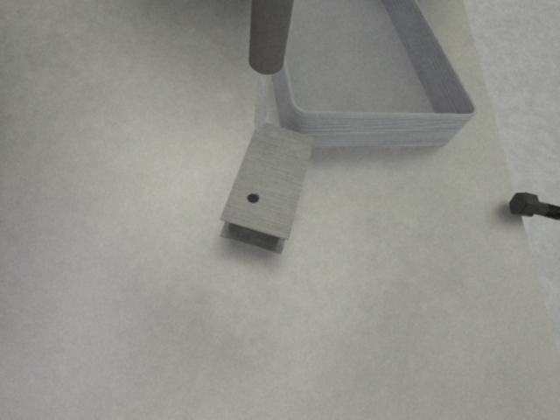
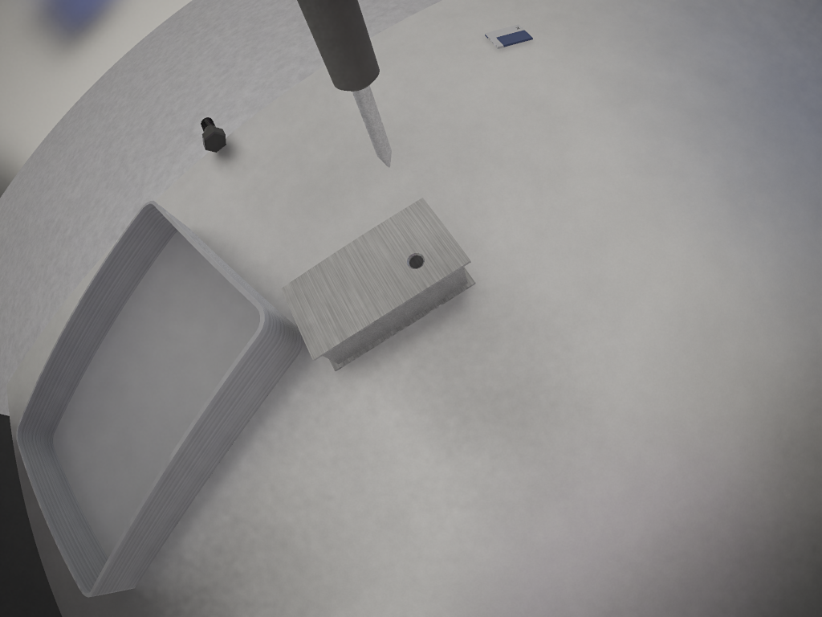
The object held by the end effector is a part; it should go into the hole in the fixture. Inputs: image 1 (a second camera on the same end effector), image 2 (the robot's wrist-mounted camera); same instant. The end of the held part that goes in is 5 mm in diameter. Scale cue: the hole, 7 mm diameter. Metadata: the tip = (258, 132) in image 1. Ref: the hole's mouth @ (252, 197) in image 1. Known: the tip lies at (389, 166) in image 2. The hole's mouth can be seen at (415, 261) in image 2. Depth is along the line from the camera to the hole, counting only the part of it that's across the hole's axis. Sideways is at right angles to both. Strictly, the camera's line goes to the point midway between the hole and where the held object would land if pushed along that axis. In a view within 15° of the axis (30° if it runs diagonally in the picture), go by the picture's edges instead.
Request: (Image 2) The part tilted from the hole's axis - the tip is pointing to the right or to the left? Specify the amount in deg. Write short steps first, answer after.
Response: Tip at (389, 166)
50 mm back along its center line: (343, 42)
If it were straight, that would be at (333, 44)
The difference has a component of 10.2 px to the right
At about 4.21 px/mm, that's 10.2 / 4.21 = 2.4 mm
Its tail end leans asin(2.4 / 50) = 3° that way, so its tip points to the left
So: 3° left

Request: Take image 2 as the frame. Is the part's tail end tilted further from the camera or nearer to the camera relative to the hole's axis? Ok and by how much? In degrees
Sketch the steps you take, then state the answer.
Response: Tip at (389, 166)
50 mm back along its center line: (343, 42)
If it were straight, that would be at (333, 44)
The difference has a component of 1.9 px nearer to the camera
At about 1.9 px/mm, that's 1.9 / 1.9 = 1.0 mm
Its tail end leans asin(1.0 / 50) = 1° that way, so its tip points further from the camera
So: 1° nearer

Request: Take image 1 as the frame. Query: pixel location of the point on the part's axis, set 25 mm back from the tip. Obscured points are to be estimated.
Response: (262, 91)

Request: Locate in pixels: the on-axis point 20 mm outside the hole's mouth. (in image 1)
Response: (256, 180)

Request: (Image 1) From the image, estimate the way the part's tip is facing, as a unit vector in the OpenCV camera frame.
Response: [-0.13, 0.45, 0.89]

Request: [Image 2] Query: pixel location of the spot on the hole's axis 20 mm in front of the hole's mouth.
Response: (405, 240)

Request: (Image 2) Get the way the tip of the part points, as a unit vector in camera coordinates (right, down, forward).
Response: [0.18, 0.33, 0.93]

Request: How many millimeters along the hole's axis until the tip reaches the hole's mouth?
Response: 68.5 mm

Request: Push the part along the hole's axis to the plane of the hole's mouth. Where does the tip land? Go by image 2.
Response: (428, 258)

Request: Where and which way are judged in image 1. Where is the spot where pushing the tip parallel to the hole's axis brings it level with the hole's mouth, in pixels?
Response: (246, 203)
